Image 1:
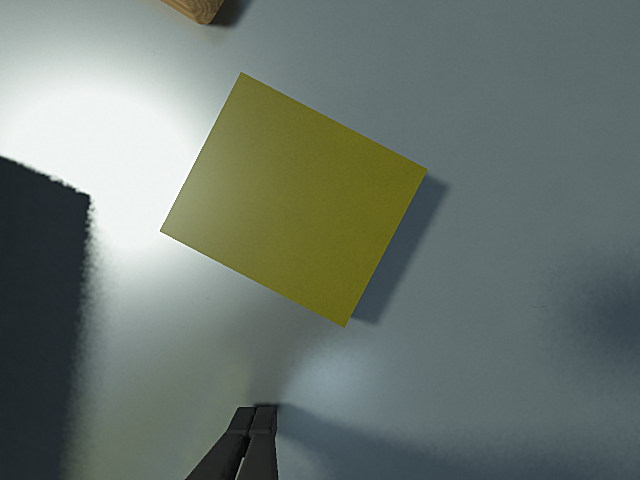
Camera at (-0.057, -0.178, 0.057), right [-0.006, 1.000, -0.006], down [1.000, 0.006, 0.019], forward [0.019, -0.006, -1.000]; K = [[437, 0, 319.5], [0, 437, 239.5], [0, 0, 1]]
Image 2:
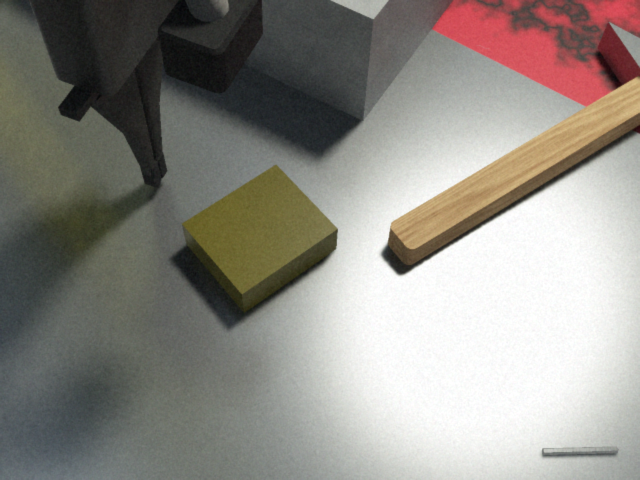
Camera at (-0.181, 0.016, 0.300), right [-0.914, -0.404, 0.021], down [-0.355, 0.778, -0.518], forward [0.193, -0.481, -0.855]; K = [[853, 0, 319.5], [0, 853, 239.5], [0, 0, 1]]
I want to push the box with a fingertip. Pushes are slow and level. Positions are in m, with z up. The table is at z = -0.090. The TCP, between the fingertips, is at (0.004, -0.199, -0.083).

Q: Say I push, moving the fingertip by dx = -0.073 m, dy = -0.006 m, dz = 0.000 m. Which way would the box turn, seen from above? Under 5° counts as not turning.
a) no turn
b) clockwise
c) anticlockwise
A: b

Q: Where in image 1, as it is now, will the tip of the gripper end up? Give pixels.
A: (239, 190)

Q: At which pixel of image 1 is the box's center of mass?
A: (295, 202)

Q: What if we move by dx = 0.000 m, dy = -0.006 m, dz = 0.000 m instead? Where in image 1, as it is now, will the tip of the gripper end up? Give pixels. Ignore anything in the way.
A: (237, 418)

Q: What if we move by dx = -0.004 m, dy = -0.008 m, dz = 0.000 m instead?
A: (232, 407)

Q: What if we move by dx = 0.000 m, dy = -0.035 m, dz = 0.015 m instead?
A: (129, 439)
